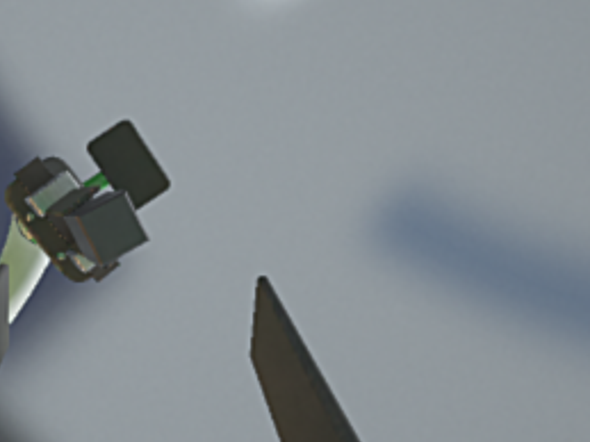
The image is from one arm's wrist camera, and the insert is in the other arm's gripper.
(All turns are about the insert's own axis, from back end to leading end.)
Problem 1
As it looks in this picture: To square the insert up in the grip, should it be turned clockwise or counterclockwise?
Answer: Counterclockwise
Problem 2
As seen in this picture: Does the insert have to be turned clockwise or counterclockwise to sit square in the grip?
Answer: Counterclockwise
